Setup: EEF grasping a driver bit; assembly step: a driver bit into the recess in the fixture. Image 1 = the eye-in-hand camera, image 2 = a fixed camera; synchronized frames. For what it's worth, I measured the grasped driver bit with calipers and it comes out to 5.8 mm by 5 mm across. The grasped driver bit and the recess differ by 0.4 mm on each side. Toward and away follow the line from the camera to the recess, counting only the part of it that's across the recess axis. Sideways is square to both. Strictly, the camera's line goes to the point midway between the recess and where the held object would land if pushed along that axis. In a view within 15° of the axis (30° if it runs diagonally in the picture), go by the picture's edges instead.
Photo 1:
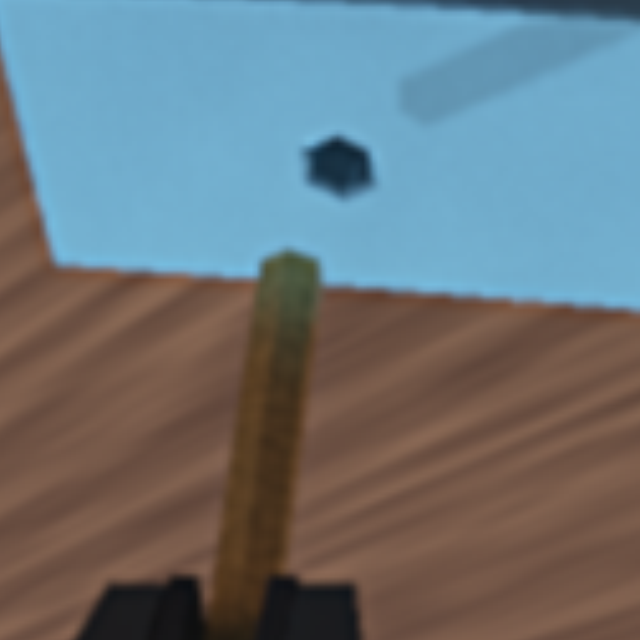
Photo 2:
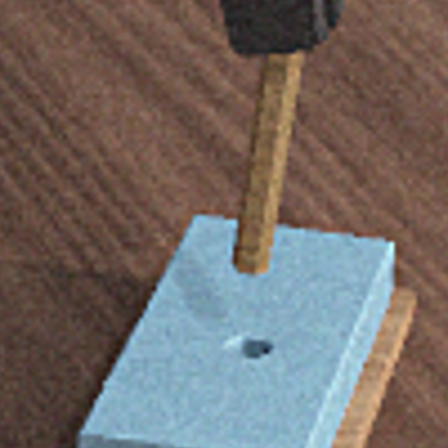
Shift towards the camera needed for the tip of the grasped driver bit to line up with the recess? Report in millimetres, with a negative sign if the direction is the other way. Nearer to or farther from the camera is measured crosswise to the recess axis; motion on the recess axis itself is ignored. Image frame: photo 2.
-0.5

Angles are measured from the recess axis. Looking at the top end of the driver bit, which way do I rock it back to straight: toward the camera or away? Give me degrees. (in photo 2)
Toward the camera, 7°

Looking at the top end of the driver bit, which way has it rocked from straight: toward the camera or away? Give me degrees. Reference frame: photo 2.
Away from the camera, 7°

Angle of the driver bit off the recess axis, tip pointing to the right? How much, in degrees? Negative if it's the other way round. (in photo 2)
-6

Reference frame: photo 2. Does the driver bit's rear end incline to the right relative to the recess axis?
yes
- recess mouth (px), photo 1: (339, 167)
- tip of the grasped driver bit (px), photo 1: (292, 268)
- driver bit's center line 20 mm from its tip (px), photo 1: (266, 456)
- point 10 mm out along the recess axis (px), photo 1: (310, 243)
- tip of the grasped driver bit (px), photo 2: (249, 269)
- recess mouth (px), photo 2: (250, 345)
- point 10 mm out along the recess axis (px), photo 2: (252, 289)
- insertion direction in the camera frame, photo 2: [0.00, 0.80, 0.60]
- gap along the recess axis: 13.7 mm
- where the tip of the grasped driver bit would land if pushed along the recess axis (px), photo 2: (246, 347)
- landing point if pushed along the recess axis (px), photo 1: (332, 163)
